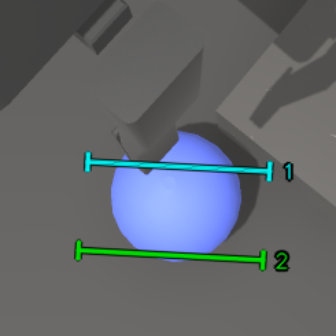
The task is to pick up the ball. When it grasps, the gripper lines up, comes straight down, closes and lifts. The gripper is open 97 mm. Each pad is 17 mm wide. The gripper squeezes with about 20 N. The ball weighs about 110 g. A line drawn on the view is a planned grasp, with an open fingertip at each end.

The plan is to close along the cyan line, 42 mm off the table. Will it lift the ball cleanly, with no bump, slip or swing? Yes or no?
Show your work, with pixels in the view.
Open fingertips: [87, 161] and [269, 171]
Way in: clear.
The fingers overlap it by 27 mm from their tips.
Width at the pads: 65 mm
Once gripped, the pads press on it about 15° from head-on.
Weight: about 110 g
Center of mass: [176, 197], 15 mm horizontally from the middle of where it's gripped
The pads can hold that.
Answer: Yes
